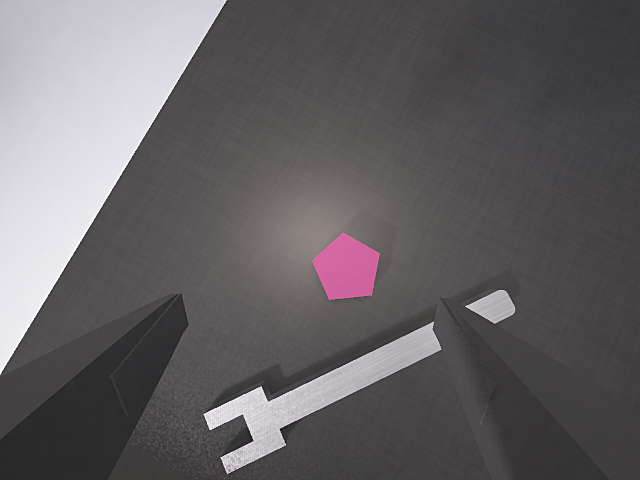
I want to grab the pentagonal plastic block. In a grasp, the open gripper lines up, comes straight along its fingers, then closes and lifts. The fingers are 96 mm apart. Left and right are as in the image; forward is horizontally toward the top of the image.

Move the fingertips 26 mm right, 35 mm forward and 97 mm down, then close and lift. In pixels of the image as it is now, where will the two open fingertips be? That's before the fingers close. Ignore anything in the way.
(287, 244) and (417, 245)

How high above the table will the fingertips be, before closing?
24 mm

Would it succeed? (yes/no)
no

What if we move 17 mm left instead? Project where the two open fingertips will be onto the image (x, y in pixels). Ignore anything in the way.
(141, 309) and (390, 313)

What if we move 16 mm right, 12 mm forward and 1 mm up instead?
(227, 277) and (477, 280)

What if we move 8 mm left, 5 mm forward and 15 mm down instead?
(184, 294) and (403, 297)

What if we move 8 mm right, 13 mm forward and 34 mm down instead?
(236, 274) and (424, 277)
